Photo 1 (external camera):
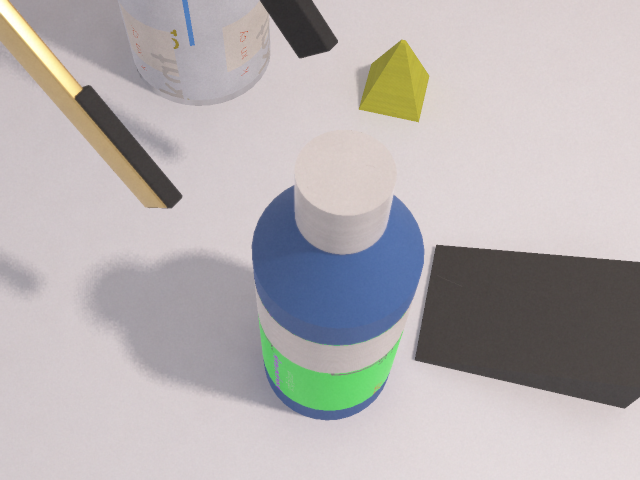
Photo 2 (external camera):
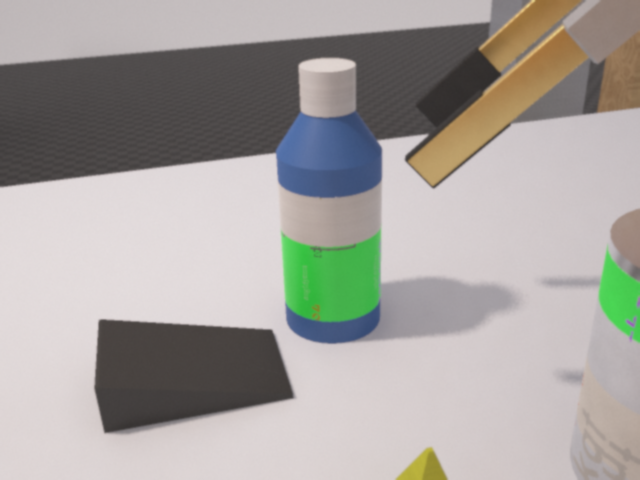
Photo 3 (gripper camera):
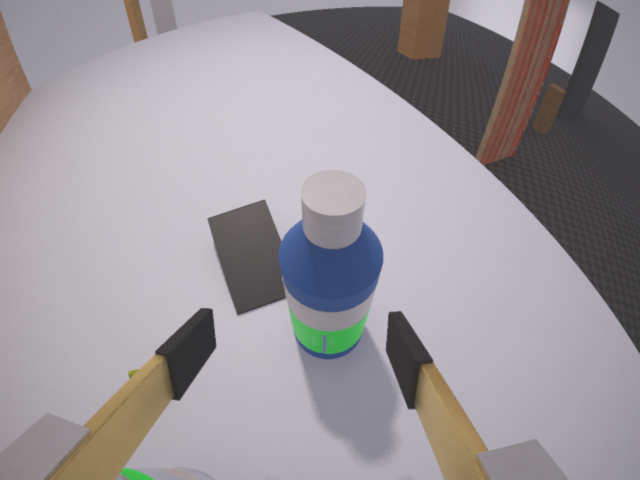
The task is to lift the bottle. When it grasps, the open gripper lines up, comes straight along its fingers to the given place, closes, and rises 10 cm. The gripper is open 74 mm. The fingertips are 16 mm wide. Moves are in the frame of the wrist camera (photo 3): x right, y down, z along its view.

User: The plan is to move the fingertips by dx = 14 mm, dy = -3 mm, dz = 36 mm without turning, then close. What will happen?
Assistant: It slips out as the fingers close.

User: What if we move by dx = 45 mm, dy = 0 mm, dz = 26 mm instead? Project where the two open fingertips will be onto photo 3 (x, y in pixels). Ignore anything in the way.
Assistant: (318, 317) and (458, 313)

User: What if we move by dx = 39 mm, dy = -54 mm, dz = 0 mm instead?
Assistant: (303, 202) and (472, 205)

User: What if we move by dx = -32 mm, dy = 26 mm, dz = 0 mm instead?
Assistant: (158, 374) and (312, 388)
